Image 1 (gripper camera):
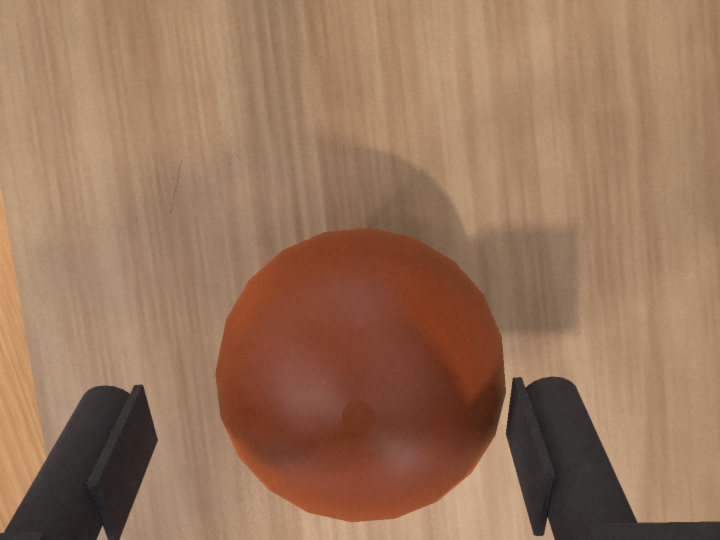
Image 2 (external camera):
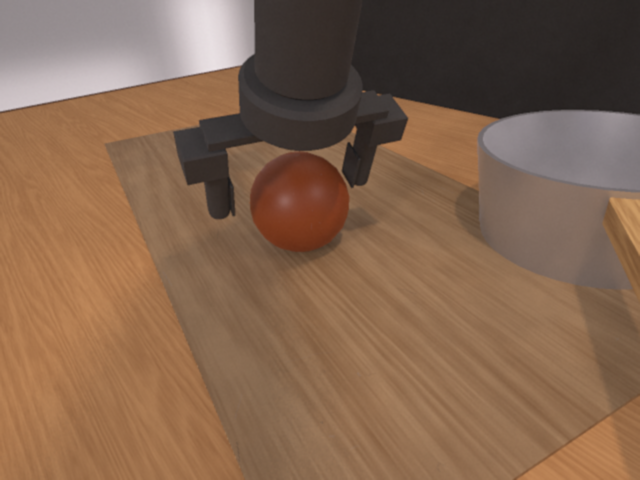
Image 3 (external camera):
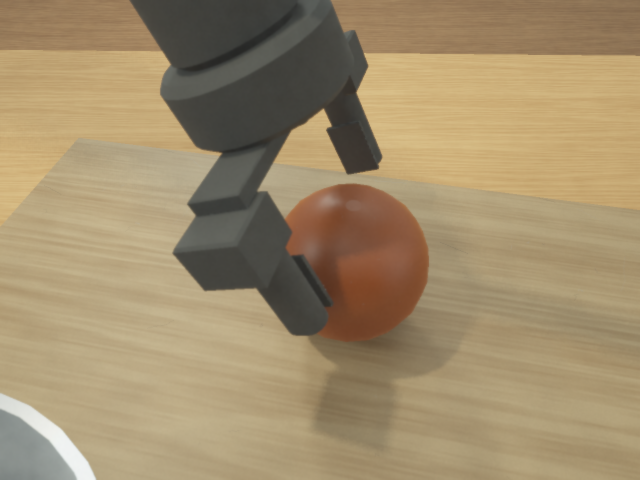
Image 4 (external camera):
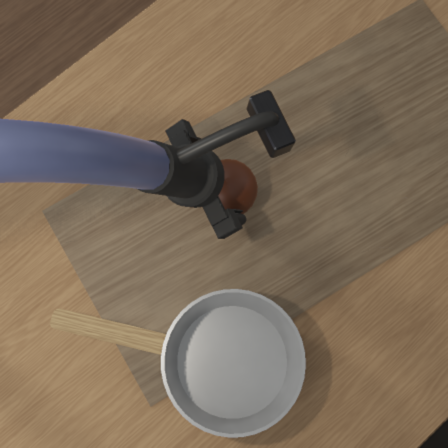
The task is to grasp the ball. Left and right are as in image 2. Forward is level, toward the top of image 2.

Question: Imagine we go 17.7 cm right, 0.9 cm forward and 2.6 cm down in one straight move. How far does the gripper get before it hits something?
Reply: About 1.8 cm
